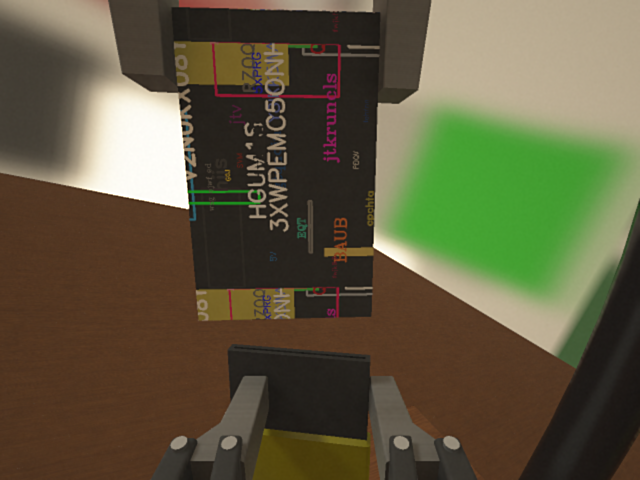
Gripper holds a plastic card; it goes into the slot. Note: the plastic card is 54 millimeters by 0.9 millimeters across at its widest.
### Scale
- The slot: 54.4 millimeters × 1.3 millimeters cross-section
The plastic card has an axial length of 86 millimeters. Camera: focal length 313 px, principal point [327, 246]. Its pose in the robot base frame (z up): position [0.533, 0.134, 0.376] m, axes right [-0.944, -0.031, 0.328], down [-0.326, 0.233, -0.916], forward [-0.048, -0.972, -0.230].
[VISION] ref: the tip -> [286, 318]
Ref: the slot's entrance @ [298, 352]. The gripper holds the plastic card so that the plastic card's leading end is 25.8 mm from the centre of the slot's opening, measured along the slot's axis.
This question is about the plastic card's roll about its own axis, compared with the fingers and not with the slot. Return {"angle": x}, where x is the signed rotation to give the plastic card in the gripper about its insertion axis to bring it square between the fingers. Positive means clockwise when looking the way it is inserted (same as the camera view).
{"angle": -4}
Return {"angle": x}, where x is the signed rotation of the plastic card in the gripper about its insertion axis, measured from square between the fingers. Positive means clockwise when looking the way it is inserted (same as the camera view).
{"angle": 4}
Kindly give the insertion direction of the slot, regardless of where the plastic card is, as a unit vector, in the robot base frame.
[-0.32, 0.03, -0.95]
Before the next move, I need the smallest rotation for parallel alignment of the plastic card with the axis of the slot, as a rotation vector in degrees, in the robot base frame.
[0, -1, 0]
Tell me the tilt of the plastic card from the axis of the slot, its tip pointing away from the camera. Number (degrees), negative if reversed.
0
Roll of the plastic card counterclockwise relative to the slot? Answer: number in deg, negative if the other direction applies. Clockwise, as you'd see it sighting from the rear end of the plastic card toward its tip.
11
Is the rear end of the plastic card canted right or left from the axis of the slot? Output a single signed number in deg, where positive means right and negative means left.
-1
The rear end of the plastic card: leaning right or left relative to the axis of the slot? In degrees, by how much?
left, 1°
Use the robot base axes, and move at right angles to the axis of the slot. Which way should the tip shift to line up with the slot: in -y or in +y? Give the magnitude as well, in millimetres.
-y, 23.7 mm
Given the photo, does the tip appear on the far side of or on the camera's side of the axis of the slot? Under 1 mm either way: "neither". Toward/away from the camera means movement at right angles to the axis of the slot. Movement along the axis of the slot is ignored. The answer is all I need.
camera's side
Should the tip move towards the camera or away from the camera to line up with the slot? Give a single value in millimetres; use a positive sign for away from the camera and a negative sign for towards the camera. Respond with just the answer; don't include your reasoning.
23.4
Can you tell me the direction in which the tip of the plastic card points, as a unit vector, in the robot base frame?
[-0.33, 0.03, -0.94]
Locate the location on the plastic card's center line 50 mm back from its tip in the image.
[281, 153]
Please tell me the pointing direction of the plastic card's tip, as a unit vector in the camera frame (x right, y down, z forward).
[0.00, 0.98, 0.20]
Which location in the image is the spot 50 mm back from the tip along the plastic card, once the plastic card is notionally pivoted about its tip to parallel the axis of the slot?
[283, 153]
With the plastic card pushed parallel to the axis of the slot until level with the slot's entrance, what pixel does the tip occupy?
[287, 390]
